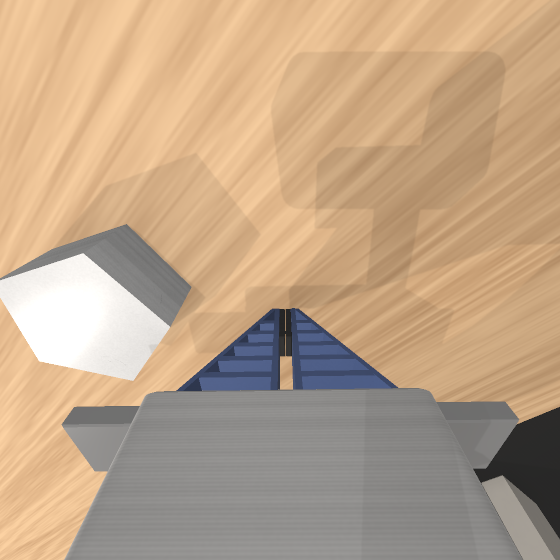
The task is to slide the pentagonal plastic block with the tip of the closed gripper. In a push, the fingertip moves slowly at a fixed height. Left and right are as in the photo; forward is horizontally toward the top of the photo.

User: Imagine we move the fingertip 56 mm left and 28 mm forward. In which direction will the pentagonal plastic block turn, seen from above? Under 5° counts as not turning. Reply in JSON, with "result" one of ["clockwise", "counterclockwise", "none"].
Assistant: {"result": "counterclockwise"}
